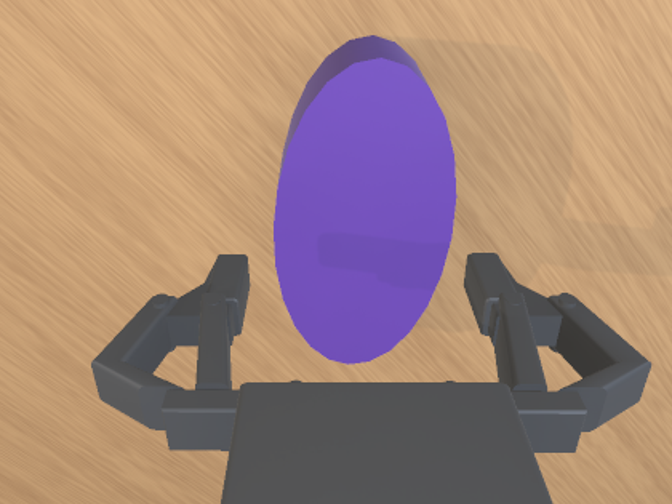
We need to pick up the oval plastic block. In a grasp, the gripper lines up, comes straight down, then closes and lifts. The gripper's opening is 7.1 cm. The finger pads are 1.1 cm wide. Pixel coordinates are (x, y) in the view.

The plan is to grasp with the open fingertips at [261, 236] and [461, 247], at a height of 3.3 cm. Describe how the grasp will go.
The fingers miss it, and close on air.
